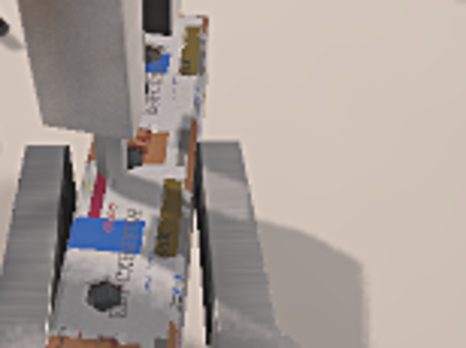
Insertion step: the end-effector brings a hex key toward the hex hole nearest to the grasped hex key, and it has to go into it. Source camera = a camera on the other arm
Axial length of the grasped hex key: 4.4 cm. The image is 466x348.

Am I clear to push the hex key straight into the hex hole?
No. Swing the hex key's tail end 3 deg nearer to the camera, pivoting on its tip. Roll it 7 deg anticlockwise, as seen from its tail end. Move the hex key 3.7 mm to the right and 6.2 mm further from the camera. Then guide it straight in.
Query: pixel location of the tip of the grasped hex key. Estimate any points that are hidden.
[112, 169]
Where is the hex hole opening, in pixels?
[128, 155]
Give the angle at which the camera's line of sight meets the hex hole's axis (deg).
42 deg
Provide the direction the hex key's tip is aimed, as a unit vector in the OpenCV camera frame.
[-0.03, 0.81, 0.59]
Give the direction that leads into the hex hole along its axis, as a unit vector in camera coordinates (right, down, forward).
[-0.01, 0.77, 0.64]
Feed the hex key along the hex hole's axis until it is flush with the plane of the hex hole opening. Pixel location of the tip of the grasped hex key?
[113, 179]
